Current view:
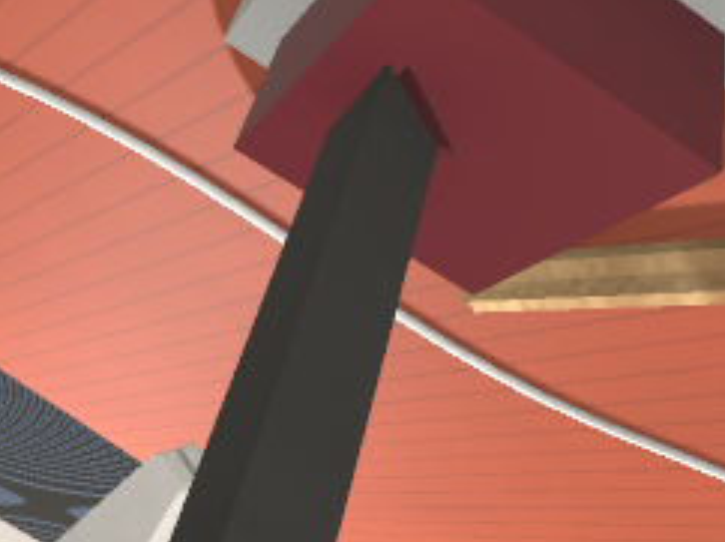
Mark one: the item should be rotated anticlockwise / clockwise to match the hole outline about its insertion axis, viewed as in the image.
clockwise
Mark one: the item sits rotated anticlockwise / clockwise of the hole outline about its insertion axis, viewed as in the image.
anticlockwise
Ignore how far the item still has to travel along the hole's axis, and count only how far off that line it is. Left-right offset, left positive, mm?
1.8 mm
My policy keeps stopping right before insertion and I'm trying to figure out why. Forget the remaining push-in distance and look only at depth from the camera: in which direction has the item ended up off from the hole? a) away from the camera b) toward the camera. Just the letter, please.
b
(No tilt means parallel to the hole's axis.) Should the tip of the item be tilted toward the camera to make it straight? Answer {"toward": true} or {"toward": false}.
{"toward": true}
